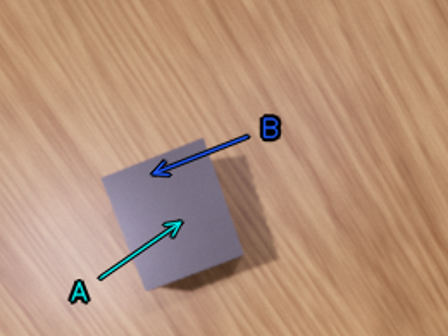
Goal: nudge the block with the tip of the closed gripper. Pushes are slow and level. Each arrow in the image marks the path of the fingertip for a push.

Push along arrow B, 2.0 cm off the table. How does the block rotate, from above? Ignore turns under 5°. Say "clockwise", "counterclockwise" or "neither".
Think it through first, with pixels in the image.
The push goes from [247, 136] to [153, 173].
In the image, it goes mostly left.
The center of mass is at [178, 221].
The push's line passes above the center of mass.
Pushing left, above the center of mass, turns it counterclockwise.
Answer: counterclockwise
